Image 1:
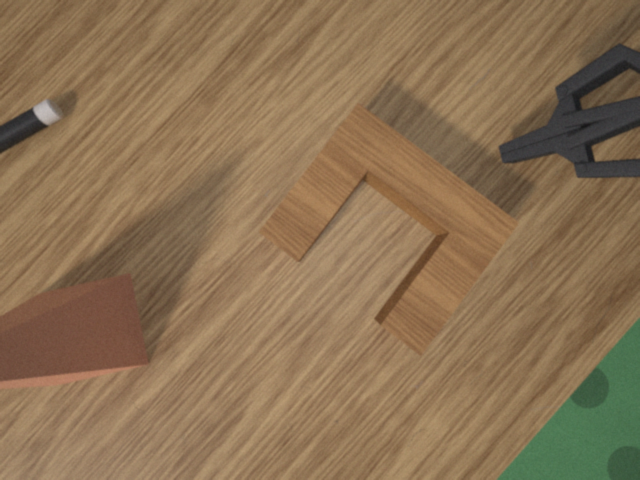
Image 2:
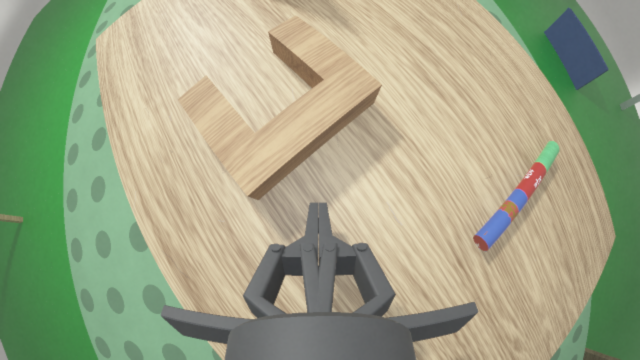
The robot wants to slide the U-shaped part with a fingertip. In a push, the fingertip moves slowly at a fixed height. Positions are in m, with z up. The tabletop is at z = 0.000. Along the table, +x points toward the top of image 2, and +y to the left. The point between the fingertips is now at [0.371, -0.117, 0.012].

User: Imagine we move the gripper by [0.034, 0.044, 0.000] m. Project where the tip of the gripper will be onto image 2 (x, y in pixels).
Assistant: [249, 158]

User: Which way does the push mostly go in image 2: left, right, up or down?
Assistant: left

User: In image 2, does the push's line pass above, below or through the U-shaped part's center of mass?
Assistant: Below it

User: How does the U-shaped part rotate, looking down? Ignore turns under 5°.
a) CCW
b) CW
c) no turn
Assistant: b
